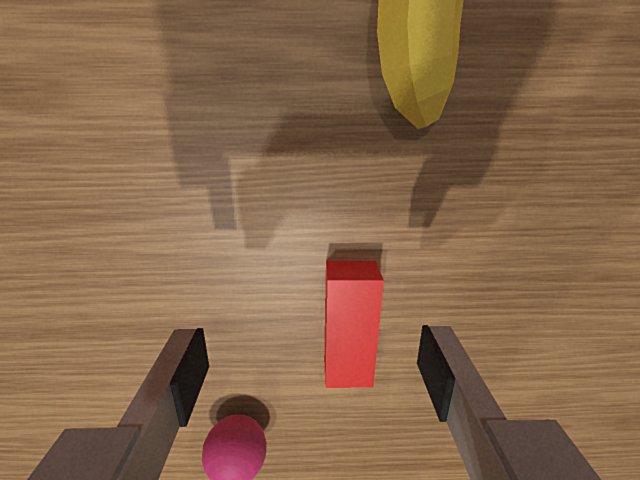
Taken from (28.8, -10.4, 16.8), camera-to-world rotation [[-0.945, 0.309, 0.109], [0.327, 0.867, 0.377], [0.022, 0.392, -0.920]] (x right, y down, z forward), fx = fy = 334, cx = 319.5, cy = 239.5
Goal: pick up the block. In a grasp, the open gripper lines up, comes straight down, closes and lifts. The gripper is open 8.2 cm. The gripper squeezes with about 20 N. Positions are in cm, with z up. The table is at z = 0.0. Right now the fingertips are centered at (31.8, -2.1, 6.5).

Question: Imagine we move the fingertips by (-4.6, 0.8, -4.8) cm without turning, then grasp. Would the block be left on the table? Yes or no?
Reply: Yes

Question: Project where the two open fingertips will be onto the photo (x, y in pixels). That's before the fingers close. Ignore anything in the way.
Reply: (323, 270) and (481, 268)

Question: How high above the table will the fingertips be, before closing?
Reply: 1.6 cm
